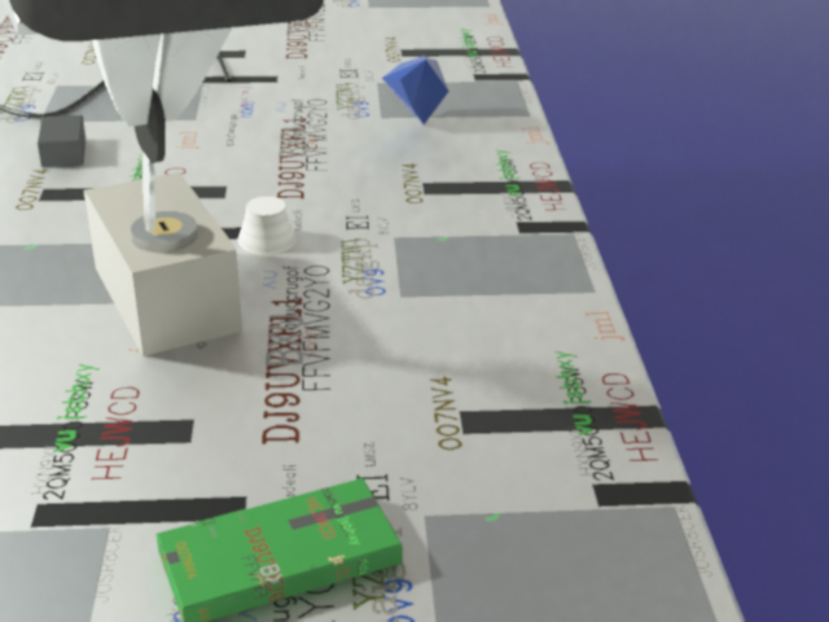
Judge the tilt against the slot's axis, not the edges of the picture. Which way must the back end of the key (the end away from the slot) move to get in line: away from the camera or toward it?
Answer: Away from the camera
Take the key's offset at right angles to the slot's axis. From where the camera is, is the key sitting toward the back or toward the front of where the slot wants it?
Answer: front
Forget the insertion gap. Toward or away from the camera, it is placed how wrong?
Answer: Too much toward the camera
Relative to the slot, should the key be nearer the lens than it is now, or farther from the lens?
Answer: Farther
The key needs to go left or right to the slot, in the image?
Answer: Right
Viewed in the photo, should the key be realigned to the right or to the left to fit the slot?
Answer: Right
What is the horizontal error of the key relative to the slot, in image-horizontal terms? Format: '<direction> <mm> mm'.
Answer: left 5.2 mm
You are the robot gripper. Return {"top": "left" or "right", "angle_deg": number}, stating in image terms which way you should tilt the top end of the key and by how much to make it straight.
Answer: {"top": "left", "angle_deg": 5}
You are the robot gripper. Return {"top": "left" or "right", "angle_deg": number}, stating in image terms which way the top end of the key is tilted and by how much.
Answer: {"top": "right", "angle_deg": 5}
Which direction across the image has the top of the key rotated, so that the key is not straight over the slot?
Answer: Right
